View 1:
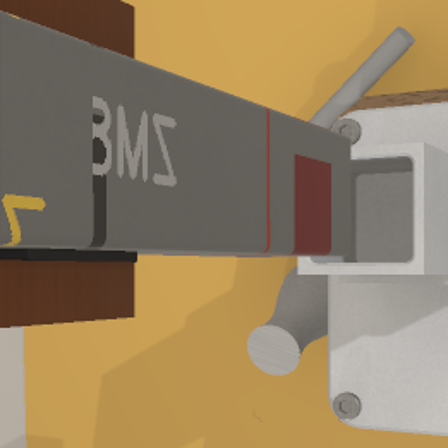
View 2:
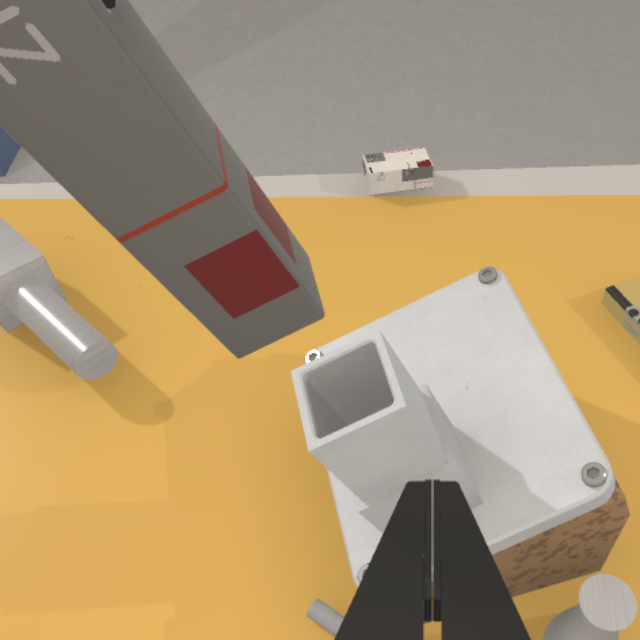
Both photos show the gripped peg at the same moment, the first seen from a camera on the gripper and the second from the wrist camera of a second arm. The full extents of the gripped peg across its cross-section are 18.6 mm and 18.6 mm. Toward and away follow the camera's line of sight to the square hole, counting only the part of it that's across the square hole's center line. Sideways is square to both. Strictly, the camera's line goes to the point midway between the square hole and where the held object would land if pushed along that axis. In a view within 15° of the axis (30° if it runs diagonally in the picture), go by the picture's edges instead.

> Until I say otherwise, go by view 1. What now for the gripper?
It's lined up and straight, so slide it straight in.
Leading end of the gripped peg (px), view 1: x=293, y=198
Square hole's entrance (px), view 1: x=358, y=210
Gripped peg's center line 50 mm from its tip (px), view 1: x=133, y=171
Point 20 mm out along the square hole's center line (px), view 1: x=322, y=204
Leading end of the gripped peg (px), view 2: x=273, y=304
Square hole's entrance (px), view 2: x=345, y=387
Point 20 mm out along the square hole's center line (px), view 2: x=305, y=339
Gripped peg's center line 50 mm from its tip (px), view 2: x=87, y=83
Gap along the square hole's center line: 33 mm
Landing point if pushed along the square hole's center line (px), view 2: x=344, y=388
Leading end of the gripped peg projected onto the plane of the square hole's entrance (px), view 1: x=357, y=209
